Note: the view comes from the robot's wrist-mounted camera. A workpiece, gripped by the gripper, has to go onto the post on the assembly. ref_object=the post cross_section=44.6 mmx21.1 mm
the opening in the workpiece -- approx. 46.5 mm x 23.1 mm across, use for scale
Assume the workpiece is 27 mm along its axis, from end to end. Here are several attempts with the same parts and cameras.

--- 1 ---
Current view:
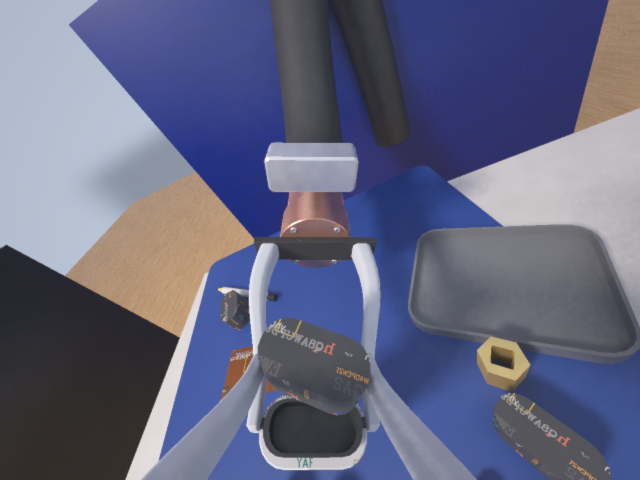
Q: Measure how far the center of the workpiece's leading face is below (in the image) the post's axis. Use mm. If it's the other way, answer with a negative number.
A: -20.7
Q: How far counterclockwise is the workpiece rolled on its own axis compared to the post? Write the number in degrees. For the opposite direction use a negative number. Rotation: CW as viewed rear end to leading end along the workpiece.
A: -20
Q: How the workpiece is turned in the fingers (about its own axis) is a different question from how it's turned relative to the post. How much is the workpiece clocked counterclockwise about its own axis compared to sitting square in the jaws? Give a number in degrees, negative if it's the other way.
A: -20
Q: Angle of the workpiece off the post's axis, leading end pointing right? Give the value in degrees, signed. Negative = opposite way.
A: 0
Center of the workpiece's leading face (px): (313, 374)
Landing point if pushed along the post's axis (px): (313, 374)

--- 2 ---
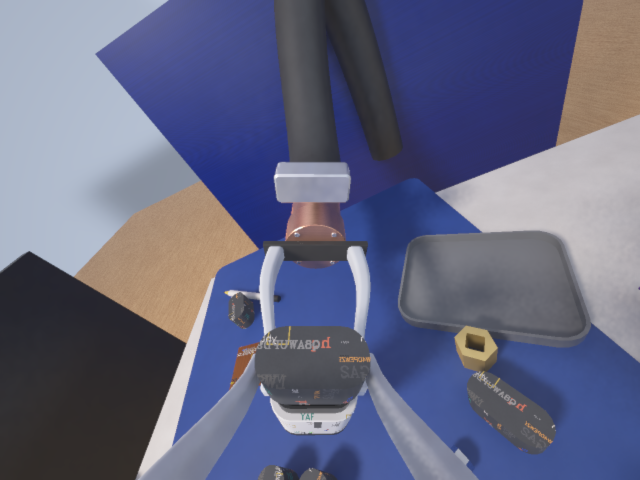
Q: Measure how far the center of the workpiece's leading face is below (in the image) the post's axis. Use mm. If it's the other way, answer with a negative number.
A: 0.0
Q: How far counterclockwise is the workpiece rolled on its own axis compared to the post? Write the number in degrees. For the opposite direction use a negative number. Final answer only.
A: 0
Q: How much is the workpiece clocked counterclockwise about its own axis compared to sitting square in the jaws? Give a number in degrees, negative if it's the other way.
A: 0
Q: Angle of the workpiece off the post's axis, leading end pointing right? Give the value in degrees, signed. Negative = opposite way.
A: 0
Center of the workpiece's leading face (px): (313, 374)
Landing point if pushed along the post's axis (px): (313, 386)

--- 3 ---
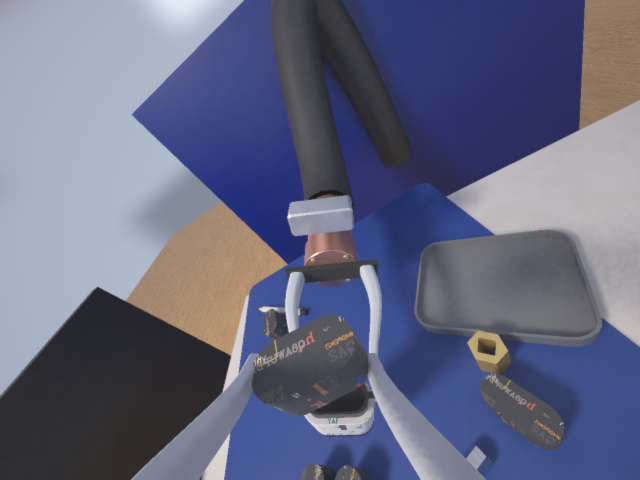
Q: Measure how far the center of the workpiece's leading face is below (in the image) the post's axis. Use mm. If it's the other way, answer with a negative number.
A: 3.9
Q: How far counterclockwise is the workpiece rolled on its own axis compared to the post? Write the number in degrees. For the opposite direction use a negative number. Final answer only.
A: 18
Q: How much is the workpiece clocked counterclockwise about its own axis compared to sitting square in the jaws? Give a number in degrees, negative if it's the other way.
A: 18
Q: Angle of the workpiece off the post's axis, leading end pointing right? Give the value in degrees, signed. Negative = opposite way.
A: 13
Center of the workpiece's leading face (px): (323, 374)
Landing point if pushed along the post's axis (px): (335, 402)

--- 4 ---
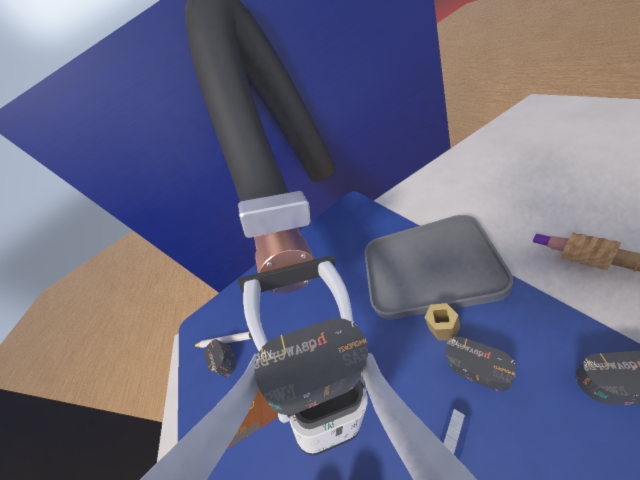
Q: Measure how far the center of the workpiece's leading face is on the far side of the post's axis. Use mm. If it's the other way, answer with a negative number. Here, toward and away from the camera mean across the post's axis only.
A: -2.4
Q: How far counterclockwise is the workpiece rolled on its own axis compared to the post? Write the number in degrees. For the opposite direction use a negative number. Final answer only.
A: 1
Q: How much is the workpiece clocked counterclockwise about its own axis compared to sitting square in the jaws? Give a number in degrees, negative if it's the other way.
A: 19
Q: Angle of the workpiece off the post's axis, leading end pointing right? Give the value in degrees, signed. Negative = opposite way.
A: -2
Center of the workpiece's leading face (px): (313, 374)
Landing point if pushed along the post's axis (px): (316, 400)

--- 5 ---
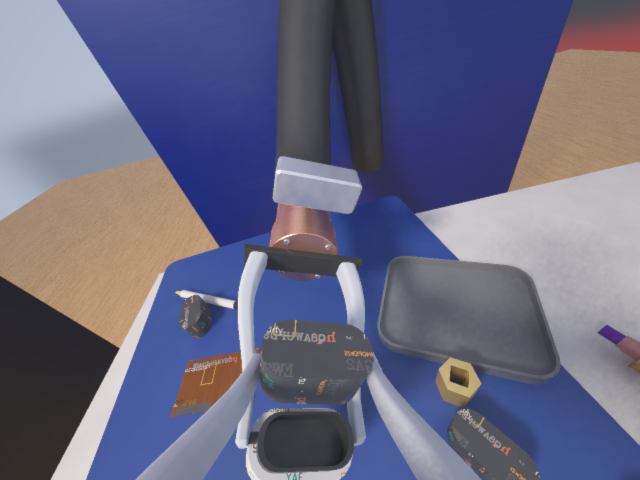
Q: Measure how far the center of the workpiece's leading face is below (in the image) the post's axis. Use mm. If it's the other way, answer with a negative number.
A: -24.0
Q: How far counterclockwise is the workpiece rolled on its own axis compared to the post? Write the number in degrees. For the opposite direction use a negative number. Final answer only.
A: -2
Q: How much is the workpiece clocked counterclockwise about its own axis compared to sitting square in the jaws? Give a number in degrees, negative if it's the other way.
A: 1
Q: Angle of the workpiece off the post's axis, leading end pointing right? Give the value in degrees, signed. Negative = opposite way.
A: 3
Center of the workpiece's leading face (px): (310, 375)
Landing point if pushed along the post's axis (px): (306, 380)

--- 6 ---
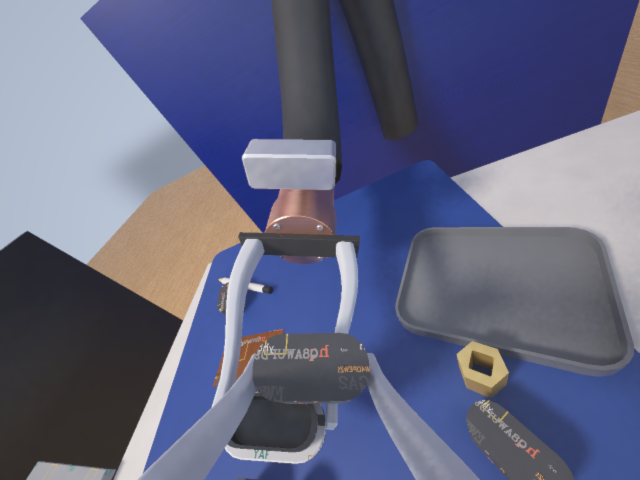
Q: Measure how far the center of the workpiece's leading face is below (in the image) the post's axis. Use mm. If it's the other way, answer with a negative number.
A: -19.2
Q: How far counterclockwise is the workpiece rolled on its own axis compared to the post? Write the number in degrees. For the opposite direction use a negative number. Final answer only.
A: 3
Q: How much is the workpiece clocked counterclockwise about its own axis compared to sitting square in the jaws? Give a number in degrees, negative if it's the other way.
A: 0
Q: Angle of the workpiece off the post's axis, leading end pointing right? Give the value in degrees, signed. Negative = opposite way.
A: 2
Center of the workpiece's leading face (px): (314, 373)
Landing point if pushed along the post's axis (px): (314, 374)

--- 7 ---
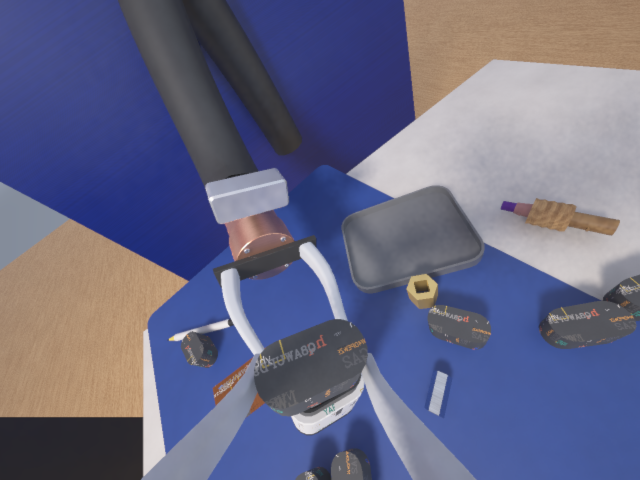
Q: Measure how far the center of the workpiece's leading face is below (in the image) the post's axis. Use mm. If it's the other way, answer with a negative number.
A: 4.0
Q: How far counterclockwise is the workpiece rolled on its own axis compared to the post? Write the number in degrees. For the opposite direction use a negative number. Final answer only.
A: -4
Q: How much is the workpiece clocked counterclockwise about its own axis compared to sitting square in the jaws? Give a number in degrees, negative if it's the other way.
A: 22
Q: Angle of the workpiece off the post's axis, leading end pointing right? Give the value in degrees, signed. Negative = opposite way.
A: 1
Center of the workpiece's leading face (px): (313, 374)
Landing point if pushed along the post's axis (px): (313, 388)

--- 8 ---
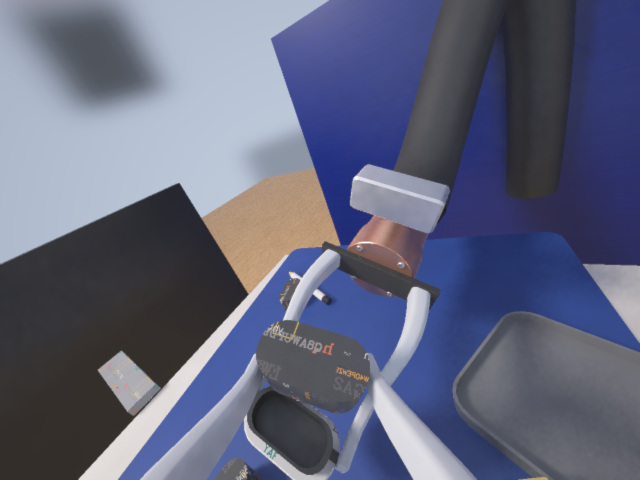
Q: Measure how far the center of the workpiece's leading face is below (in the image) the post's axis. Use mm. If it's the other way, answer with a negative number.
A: -19.7
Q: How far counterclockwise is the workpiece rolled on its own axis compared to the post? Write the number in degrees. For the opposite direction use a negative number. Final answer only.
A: 13
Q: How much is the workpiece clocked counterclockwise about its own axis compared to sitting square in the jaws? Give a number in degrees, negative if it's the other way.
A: -17
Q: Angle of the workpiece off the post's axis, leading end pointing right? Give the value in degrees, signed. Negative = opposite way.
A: 1
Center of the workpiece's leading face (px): (313, 374)
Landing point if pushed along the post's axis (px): (313, 380)
